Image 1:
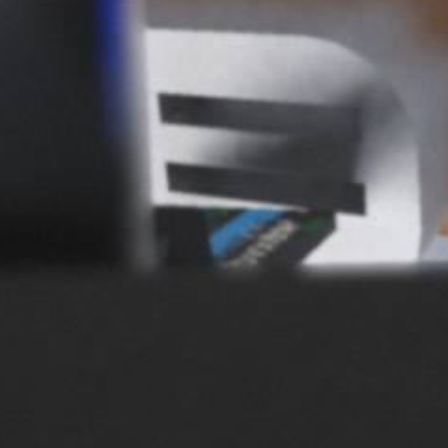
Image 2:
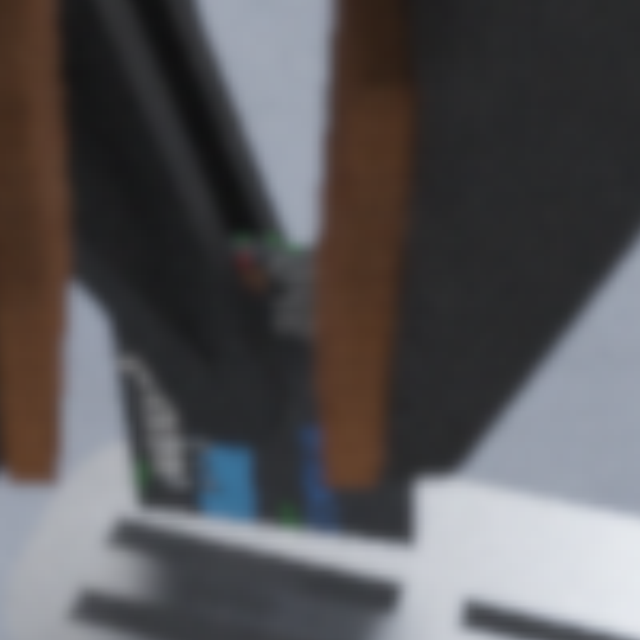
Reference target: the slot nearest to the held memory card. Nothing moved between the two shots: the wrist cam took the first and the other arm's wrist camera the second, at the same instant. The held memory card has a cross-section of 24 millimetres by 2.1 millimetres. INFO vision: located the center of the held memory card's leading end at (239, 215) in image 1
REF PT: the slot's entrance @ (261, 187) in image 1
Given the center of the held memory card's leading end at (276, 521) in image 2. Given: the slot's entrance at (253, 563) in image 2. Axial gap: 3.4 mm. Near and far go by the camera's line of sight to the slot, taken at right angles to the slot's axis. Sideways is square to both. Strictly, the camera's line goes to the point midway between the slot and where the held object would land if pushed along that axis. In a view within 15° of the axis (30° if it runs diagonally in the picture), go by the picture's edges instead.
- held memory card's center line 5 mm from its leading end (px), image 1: (220, 229)
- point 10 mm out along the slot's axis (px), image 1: (221, 224)
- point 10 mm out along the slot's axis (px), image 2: (254, 478)
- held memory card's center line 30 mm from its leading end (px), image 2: (255, 266)
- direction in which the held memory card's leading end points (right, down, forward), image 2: [0.08, 0.72, 0.69]
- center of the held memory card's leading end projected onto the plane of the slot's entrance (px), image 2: (275, 549)
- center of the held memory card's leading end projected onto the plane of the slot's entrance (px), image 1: (252, 203)
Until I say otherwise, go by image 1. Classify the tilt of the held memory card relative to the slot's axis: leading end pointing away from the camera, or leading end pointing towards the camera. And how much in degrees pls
away, 6.0 degrees
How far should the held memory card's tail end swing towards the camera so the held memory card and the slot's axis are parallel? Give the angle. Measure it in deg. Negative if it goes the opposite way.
-6.0
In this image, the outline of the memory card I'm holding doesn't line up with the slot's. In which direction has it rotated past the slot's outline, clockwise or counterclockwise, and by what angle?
Counterclockwise, 4.3°.
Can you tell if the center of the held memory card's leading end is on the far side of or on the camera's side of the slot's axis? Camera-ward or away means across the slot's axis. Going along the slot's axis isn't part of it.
far side
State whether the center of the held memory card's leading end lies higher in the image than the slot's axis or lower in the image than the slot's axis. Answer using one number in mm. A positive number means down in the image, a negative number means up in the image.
0.6
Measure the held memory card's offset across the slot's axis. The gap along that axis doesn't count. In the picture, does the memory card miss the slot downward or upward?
It misses downward in the picture.
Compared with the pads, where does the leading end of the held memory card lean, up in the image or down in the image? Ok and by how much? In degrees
down, 6.0 degrees
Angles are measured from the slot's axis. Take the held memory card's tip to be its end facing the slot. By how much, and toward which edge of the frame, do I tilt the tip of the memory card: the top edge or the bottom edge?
3.8° toward the top edge
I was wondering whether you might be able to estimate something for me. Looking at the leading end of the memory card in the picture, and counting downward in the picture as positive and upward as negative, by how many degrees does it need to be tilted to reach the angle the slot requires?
-3.8°
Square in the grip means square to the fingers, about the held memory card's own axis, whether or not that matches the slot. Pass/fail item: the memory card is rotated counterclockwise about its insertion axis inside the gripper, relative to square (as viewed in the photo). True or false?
True
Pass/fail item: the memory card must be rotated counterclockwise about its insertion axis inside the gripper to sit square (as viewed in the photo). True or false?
False
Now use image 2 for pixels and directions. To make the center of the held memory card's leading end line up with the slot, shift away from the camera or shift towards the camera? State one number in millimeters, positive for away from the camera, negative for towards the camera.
-1.7
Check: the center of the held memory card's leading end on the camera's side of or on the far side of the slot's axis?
far side
